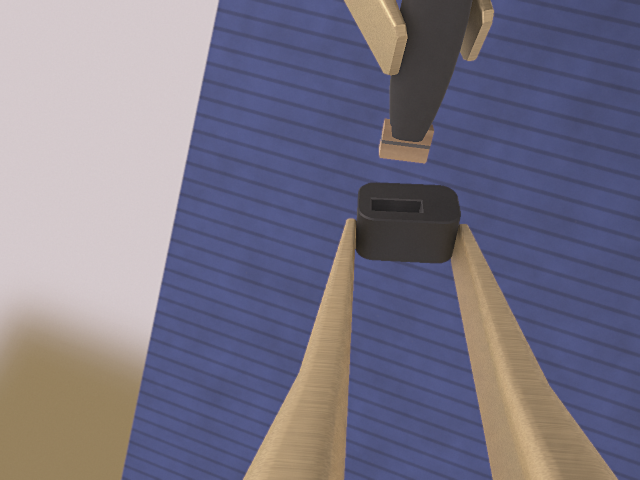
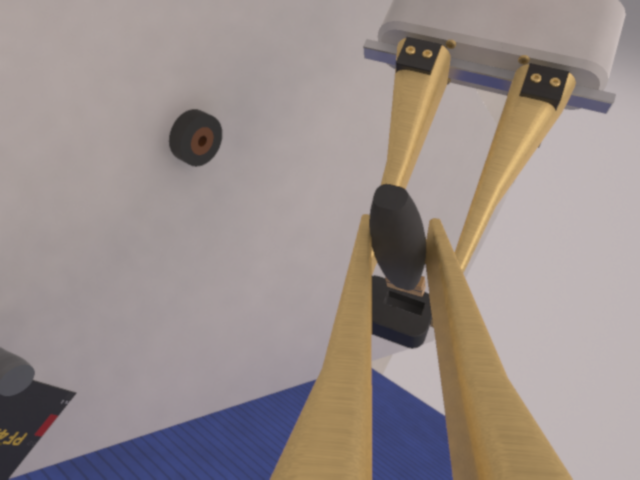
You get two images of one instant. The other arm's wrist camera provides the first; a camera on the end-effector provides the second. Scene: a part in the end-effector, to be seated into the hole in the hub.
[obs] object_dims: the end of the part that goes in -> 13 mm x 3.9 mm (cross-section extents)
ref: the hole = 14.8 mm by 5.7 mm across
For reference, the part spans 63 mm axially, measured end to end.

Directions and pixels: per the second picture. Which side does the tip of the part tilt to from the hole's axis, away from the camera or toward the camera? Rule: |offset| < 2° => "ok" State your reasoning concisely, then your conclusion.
Tip at [406, 287]
50 mm back along its center line: [394, 220]
If it were straight, that would be at [416, 215]
The difference has a component of 6.9 px toward the camera
At about 3.14 px/mm, that's 6.9 / 3.14 = 2.2 mm
Its rear end leans asin(2.2 / 50) = 3° that way, so its tip points away from the camera
Answer: Away
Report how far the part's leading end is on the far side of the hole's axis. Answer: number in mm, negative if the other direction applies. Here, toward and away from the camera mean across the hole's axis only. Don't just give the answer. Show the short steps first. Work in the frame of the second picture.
The second picture: tip at [406, 287], hole at [404, 302]
The first picture: tip at [401, 157], hole at [396, 205]
Let g be the gap along the axis, d the offset away from the second picture's camera, and s the offset to the right in the second picture
s ≈ -0.1 mm
In the second picture it looks 5.6 mm out along the axis: 0.37 g + 0.93 d = 5.6
In the first picture it looks 13.2 mm out along the axis: 0.8 g - 0.57 d - 0.17 s = 13.2
Solving: g = 16.2 mm, d = -0.4 mm
Answer: -0.4
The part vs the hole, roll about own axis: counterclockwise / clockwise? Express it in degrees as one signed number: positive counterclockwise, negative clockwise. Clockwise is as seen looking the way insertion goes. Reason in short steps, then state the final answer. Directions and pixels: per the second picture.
Across its tip, its midline runs from [390, 282] to [423, 291]
Matched to the hole, that would run from [390, 282] to [423, 292]
So it's rolled about 1° counterclockwise
Answer: +1
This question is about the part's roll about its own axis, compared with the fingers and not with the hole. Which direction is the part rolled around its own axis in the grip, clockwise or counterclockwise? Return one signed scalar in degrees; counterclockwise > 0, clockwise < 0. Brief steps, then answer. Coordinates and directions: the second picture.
Across its tip, its midline runs from [390, 282] to [423, 291]
Square in the fingers, that would run from [389, 287] to [424, 287]
So it's rolled about 18° clockwise
Answer: -18
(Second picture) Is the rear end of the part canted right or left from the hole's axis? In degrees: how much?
Left, 7°
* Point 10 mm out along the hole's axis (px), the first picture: [399, 176]
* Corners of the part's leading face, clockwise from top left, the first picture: [379, 151], [423, 156], [424, 163], [379, 157]
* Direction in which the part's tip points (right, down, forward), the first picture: [-0.11, 0.79, 0.61]
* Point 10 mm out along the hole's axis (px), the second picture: [406, 292]
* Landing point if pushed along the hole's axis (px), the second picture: [404, 303]
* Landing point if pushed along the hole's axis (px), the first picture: [396, 204]
